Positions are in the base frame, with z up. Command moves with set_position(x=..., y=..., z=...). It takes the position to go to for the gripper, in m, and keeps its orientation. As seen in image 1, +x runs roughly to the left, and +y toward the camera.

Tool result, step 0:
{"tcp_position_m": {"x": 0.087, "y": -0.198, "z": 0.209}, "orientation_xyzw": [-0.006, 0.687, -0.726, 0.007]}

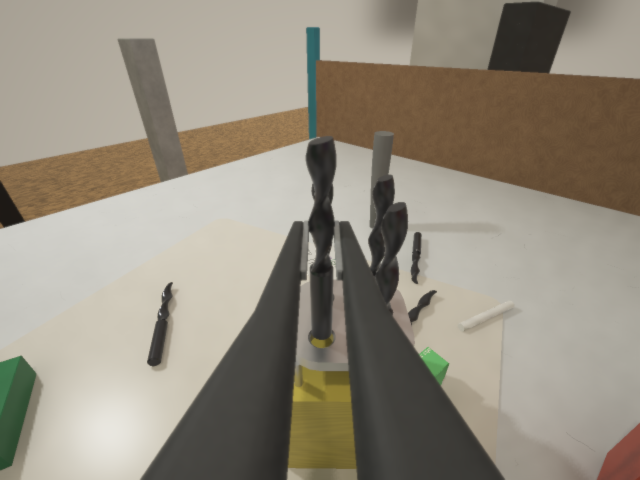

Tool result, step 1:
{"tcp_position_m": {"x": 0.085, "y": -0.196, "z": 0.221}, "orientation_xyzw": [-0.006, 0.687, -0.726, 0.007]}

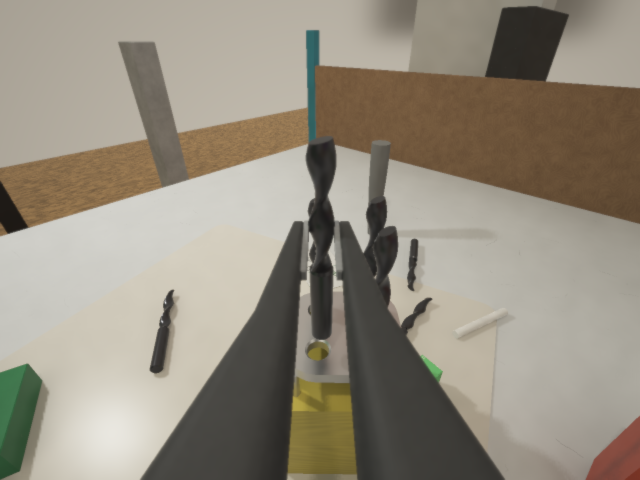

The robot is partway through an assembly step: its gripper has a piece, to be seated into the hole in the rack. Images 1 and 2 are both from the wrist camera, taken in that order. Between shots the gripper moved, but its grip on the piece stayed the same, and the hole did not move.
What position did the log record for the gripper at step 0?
{"x": 0.087, "y": -0.198, "z": 0.209}
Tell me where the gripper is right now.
{"x": 0.085, "y": -0.196, "z": 0.221}
